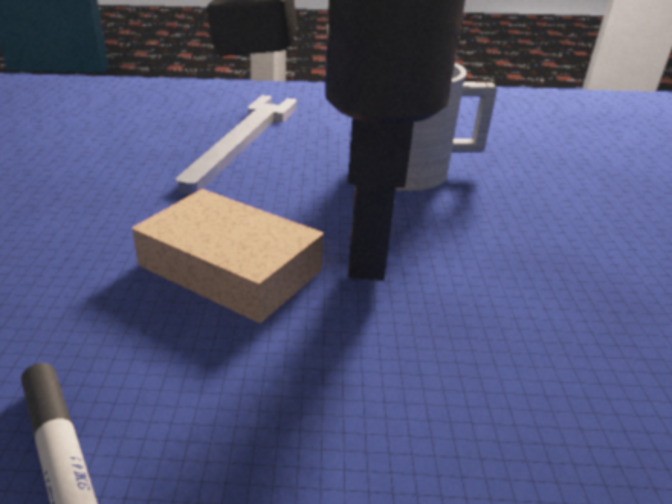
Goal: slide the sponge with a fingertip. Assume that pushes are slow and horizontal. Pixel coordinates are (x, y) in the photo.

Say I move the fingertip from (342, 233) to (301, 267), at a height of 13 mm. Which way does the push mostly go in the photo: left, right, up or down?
left

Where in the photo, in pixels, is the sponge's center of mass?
(228, 249)

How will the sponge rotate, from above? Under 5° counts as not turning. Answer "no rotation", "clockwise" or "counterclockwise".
clockwise
